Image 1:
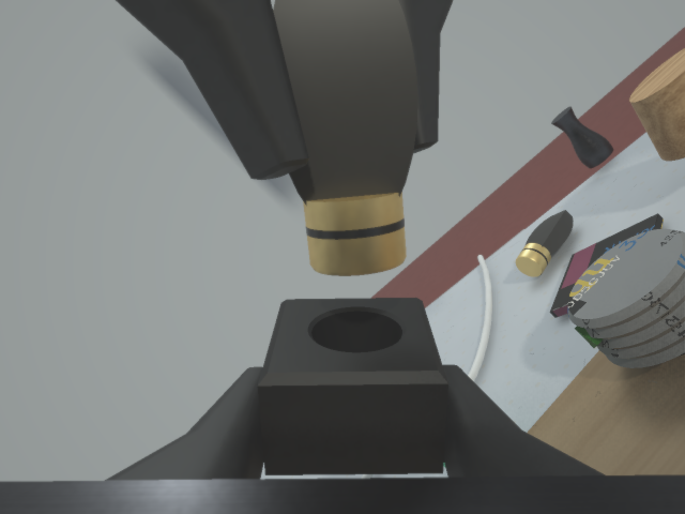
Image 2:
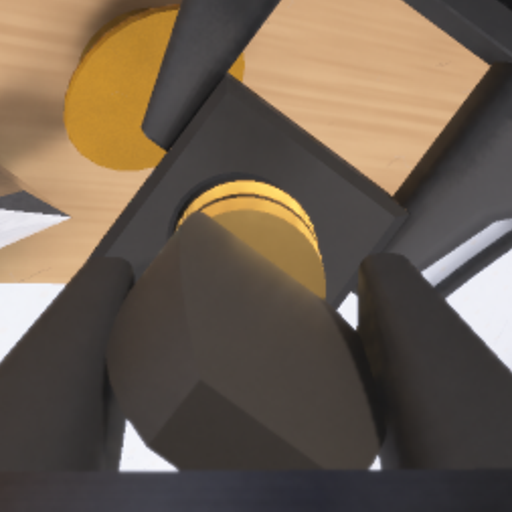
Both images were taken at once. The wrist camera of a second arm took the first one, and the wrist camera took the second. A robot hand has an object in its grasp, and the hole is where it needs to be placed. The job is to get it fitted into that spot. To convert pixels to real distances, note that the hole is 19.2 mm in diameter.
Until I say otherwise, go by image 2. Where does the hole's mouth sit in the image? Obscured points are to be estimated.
x=236, y=242
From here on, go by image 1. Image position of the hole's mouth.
x=356, y=327
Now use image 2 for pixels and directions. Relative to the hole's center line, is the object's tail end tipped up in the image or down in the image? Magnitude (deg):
down, 7°
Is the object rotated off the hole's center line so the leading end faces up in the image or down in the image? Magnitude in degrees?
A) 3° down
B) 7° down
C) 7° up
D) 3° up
C
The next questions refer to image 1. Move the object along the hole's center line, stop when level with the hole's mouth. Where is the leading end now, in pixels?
x=359, y=333
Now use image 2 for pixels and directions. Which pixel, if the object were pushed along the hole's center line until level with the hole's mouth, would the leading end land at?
x=244, y=227
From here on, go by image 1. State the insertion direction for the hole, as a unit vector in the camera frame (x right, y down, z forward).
[0.02, 0.94, 0.34]
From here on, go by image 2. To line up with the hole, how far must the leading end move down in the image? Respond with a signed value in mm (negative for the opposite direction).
2.2
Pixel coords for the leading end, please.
x=244, y=249
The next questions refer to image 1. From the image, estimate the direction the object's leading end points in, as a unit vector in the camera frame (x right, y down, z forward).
[0.09, 0.97, 0.24]
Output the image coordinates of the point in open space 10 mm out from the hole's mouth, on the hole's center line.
x=356, y=283
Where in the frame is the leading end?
x=358, y=262
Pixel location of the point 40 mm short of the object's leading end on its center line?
x=339, y=46
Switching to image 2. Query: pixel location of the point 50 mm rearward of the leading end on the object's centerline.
x=248, y=450
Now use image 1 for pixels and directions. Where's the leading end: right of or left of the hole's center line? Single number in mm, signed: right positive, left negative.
0.4
